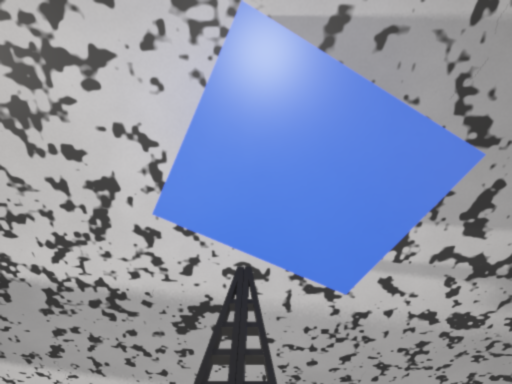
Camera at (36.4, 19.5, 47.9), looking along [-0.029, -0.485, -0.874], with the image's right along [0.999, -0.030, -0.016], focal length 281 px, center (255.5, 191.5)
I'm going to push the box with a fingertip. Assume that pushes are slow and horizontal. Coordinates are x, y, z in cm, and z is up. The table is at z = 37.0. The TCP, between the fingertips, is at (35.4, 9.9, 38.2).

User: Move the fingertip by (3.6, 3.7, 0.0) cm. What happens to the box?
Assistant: It slides, and turns counterclockwise by about 20° (seen from above).

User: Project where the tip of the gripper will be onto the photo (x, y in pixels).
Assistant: (328, 201)

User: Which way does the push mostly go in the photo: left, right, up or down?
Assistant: right

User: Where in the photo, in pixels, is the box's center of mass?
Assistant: (297, 153)
